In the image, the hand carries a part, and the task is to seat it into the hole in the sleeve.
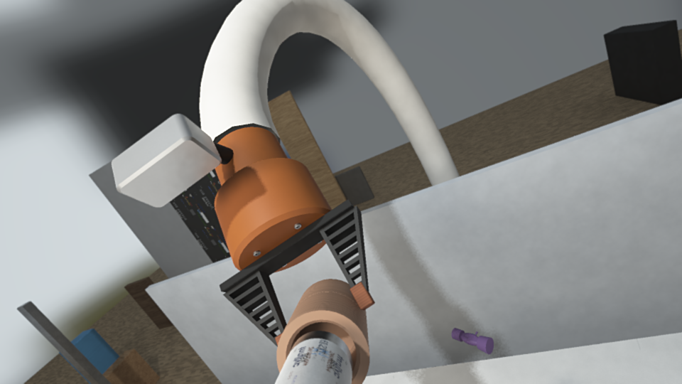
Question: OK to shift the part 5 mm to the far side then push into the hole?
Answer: Not yet. Tilt the part's rear end 2° right, pivoting on its leading end. Then make that move, and guide it straight in.

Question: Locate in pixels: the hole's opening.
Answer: [322, 357]

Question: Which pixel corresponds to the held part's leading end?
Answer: [321, 360]

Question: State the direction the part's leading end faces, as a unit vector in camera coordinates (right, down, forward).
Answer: [0.09, -0.01, 1.00]

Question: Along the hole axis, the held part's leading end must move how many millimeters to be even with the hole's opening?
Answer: 12 mm

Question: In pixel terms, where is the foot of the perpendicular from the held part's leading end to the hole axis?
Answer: [320, 369]

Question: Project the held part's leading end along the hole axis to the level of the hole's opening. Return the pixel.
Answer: [323, 348]
